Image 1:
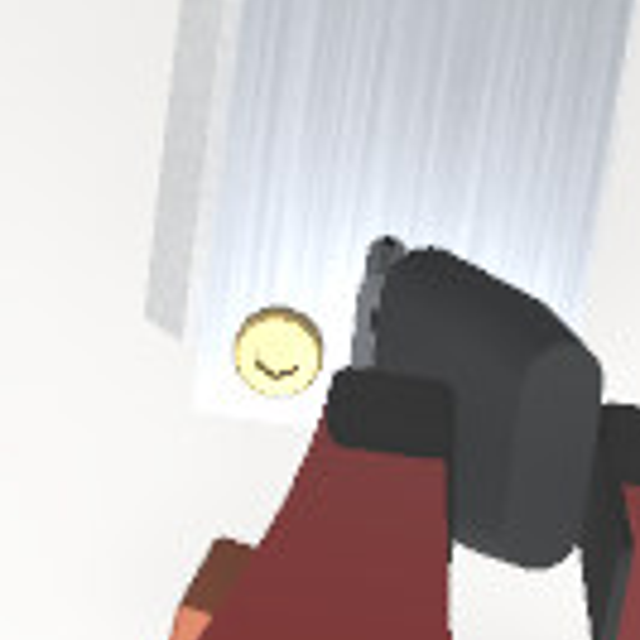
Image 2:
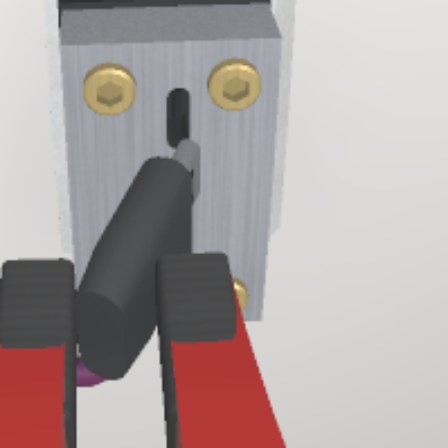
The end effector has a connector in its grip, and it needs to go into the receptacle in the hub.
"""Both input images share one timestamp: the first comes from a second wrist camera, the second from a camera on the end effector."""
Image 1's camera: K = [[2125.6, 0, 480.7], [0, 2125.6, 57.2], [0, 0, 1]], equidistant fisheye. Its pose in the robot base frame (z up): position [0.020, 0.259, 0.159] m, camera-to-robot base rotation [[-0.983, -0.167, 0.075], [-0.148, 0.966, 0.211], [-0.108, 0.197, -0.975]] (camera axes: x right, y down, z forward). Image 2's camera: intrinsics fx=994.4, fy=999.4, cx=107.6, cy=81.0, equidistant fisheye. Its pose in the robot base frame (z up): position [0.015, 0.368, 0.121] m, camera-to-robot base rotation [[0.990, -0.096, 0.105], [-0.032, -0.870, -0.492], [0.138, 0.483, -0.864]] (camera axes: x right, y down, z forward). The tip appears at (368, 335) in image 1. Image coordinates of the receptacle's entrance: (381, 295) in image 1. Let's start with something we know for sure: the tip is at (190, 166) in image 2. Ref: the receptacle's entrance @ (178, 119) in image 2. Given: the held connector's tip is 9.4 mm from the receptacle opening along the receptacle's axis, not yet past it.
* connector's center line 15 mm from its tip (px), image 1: (467, 401)
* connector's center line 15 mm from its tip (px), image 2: (142, 259)
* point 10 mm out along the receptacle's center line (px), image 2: (185, 166)
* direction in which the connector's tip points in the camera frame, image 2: [0.38, -0.56, 0.73]
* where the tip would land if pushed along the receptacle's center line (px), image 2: (183, 122)
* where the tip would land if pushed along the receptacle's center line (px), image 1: (374, 288)
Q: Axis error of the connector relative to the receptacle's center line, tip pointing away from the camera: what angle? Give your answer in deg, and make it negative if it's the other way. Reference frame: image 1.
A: 6
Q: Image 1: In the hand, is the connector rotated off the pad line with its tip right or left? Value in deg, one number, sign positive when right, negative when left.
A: -24
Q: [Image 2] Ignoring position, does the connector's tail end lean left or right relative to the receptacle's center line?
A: left
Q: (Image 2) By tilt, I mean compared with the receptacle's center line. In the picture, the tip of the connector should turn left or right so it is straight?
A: left
